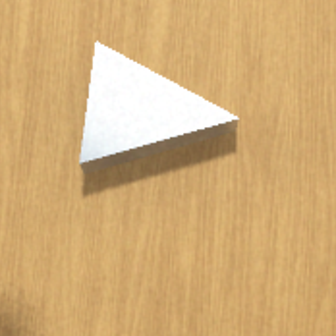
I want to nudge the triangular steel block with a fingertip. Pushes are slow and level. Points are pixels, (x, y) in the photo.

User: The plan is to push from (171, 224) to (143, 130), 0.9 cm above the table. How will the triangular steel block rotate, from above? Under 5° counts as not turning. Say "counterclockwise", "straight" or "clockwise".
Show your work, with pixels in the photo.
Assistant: In the photo, it goes mostly up.
The center of mass is at (139, 113).
The push's line passes through the center of mass.
Pushing up, through the center of mass, slides it with almost no turn.
Answer: straight
